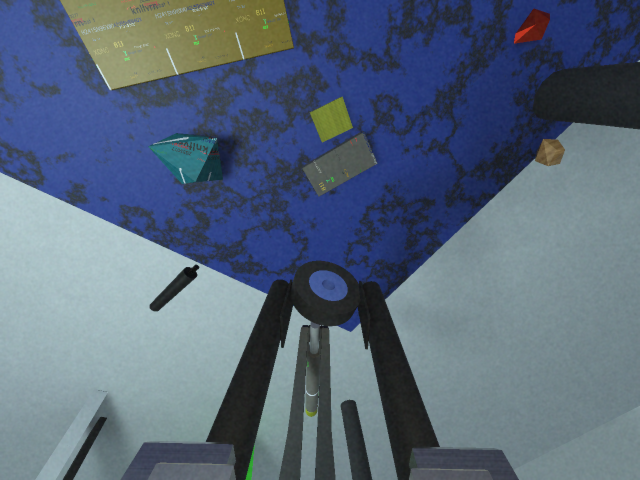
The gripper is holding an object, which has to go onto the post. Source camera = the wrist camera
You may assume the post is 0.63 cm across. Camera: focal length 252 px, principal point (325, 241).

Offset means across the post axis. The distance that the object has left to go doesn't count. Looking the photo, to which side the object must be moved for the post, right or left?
Left

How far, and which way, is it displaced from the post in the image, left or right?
3.7 mm right

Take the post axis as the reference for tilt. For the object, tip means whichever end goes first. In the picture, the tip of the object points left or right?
left

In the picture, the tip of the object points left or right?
left

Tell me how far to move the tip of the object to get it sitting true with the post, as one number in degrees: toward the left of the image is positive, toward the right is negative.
-14°
